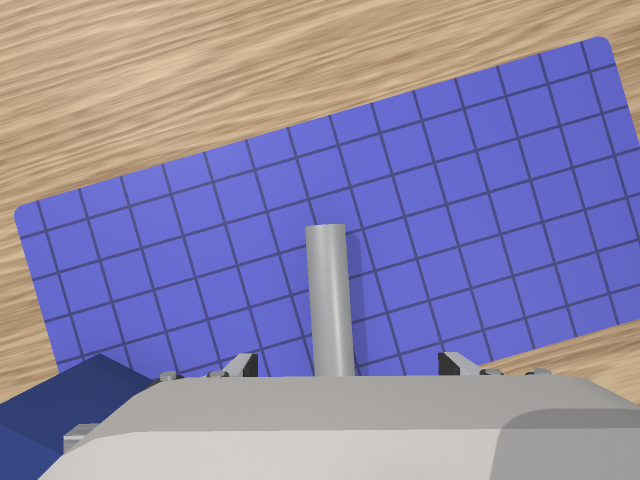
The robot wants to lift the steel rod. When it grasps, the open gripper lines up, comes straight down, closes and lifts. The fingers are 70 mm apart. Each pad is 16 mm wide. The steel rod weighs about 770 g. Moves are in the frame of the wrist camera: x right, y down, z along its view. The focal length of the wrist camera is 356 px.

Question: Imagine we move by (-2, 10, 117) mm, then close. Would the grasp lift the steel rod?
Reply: No.

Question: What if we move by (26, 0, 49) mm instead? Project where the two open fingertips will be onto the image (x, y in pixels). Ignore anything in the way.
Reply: (324, 338) and (457, 337)

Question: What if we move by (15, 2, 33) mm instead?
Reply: (301, 351) and (447, 350)

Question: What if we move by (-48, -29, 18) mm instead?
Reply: (156, 292) and (315, 290)

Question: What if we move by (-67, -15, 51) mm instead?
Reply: (148, 310) and (279, 309)
